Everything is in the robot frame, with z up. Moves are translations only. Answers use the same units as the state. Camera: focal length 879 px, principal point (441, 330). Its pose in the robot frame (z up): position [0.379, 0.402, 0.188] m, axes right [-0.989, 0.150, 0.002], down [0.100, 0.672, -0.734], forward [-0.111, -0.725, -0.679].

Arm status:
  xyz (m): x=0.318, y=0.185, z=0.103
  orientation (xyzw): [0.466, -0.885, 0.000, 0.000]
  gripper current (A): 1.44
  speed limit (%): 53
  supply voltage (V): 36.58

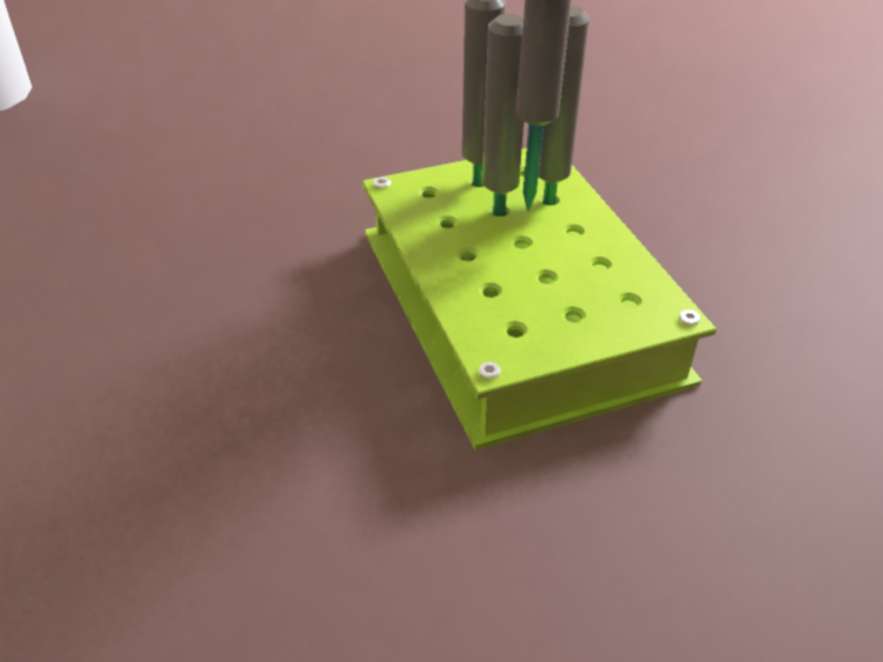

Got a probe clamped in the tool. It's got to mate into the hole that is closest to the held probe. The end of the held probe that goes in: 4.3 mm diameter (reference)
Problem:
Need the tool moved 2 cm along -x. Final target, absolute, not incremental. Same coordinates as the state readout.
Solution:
x=0.298, y=0.185, z=0.103

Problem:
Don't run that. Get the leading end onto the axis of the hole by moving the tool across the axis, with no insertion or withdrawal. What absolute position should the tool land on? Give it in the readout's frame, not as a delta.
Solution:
x=0.319, y=0.184, z=0.103
